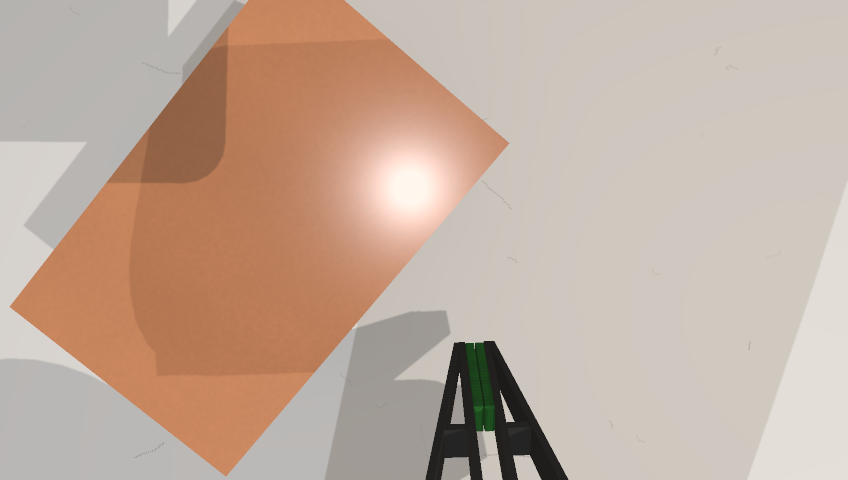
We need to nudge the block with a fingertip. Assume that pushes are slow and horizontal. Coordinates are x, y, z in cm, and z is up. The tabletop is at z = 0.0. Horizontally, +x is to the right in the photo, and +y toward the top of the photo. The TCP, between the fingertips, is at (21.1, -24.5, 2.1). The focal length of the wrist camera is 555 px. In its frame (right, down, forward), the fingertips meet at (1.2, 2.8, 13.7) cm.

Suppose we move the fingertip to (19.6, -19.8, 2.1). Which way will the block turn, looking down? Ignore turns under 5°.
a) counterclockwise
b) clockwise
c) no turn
a

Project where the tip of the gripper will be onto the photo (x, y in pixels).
(412, 157)

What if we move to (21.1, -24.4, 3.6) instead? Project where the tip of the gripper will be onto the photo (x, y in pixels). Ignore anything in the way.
(480, 368)

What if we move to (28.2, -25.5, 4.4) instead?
(827, 430)
